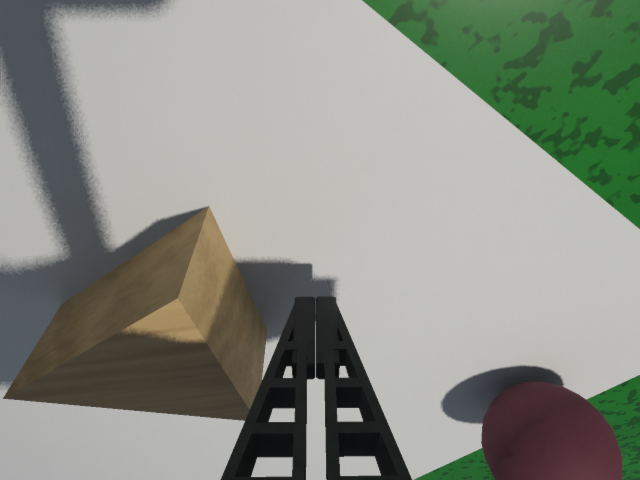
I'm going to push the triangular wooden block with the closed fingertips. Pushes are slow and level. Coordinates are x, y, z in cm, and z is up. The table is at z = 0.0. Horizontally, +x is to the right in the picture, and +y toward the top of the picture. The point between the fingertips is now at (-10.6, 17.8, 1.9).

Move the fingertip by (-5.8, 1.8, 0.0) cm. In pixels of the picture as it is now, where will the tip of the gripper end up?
(131, 268)

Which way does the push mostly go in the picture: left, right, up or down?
left

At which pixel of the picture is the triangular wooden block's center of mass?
(164, 328)

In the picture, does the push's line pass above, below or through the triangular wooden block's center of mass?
Above it

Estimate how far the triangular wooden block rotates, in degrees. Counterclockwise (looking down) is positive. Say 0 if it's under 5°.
44
